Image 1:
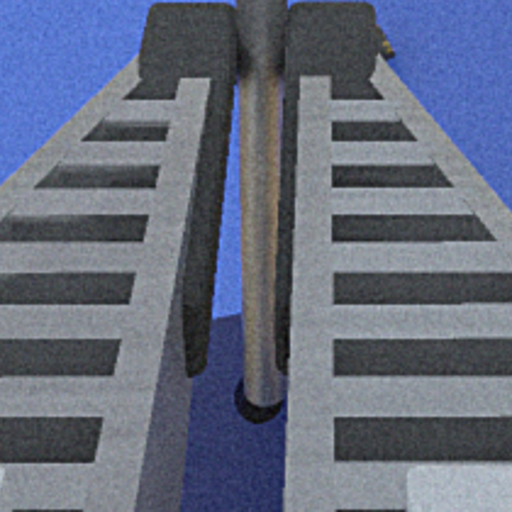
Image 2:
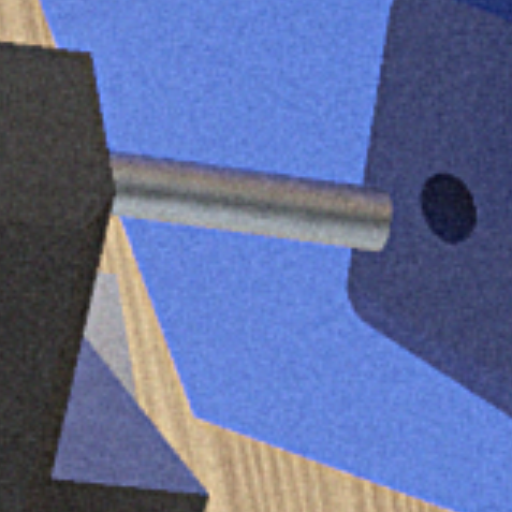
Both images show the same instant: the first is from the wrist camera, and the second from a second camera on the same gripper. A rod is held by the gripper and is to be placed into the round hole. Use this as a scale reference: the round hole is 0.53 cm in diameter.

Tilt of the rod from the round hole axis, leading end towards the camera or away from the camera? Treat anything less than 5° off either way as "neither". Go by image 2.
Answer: towards

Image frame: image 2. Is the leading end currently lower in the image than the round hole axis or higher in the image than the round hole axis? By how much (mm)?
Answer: 0.4 mm higher

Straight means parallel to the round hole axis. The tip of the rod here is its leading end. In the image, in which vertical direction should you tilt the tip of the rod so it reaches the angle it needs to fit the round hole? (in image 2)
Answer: Up

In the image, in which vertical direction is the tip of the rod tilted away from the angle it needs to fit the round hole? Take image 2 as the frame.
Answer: Down

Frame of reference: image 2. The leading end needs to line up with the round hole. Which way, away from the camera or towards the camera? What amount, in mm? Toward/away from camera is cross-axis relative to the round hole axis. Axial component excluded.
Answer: 1.1 mm away

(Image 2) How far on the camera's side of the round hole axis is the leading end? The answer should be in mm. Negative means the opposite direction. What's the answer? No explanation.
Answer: 1.1
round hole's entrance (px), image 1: (259, 396)
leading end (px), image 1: (265, 386)
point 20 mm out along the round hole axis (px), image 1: (248, 353)
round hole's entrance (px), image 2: (447, 208)
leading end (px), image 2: (379, 219)
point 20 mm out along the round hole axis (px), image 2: (235, 261)
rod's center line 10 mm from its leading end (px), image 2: (240, 200)
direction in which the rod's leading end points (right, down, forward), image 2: [0.99, 0.14, 0.06]
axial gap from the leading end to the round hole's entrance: 7.7 mm
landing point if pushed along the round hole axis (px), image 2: (457, 200)
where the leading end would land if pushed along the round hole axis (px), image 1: (268, 401)

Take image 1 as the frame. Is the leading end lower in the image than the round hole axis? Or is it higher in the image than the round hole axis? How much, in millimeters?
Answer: 0.5 mm lower
